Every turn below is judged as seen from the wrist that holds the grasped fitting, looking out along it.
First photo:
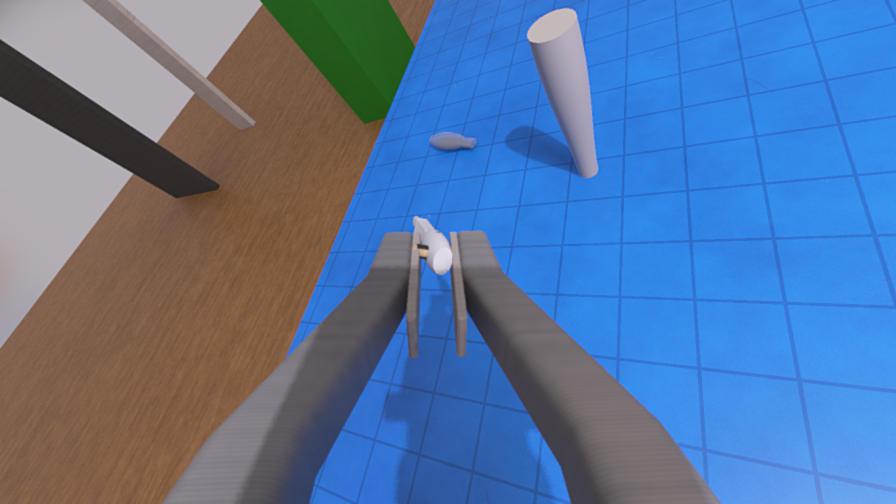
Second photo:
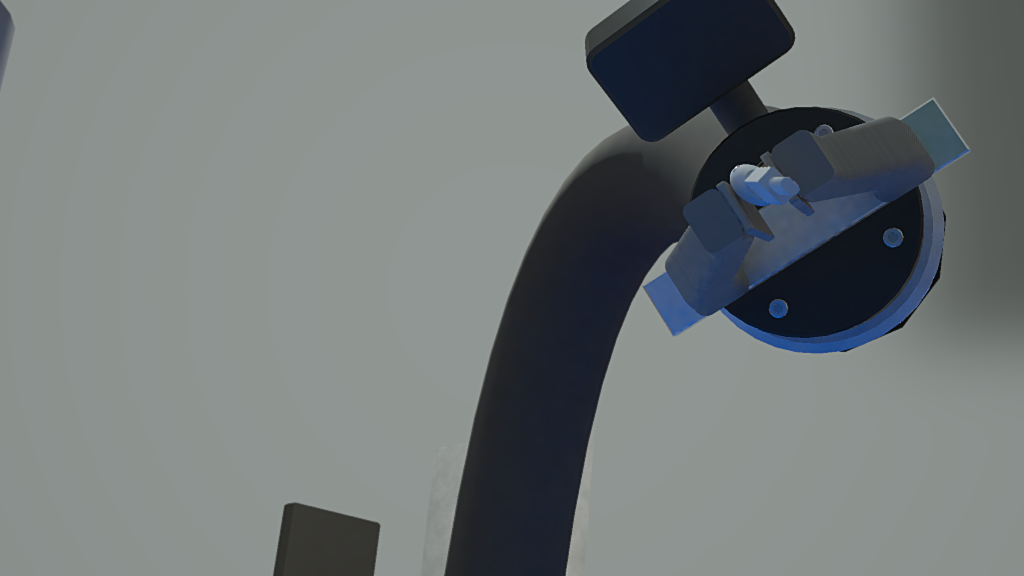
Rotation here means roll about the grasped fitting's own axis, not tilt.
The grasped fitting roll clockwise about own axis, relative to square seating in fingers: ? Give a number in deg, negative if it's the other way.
13

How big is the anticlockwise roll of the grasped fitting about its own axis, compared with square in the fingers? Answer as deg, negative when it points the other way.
-13
